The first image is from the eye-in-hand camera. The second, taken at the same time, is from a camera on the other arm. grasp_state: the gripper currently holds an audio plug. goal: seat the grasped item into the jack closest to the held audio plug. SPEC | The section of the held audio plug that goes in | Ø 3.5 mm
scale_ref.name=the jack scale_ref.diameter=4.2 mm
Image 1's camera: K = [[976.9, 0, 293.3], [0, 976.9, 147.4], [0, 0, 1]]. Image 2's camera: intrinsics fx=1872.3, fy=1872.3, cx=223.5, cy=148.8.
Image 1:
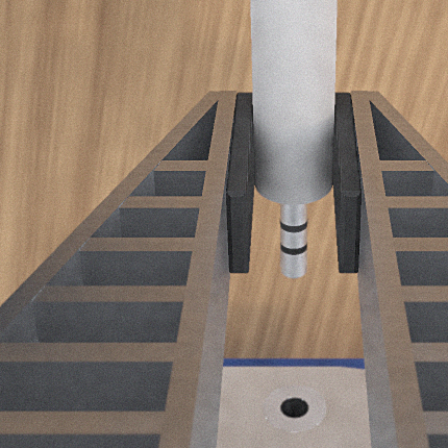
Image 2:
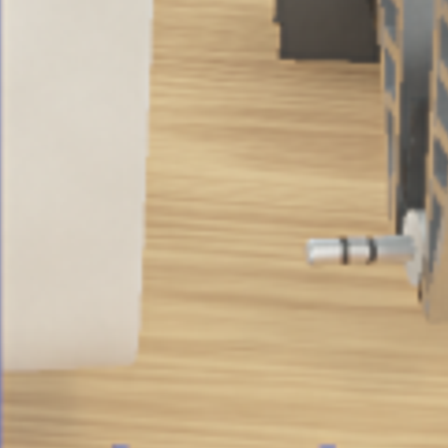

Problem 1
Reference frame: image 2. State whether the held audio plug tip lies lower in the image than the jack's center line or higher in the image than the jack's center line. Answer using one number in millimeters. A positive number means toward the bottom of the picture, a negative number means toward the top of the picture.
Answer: 0.1
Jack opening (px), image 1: [294, 407]
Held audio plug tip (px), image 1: [293, 272]
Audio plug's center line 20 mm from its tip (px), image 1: [293, 141]
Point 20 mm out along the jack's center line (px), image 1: [294, 298]
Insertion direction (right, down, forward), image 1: [0.00, 0.87, 0.50]
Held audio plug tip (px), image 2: [306, 253]
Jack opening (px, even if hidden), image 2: [119, 259]
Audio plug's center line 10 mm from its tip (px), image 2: [382, 249]
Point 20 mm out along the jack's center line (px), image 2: [275, 253]
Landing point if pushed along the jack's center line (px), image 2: [119, 260]
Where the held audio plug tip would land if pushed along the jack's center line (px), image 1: [293, 407]
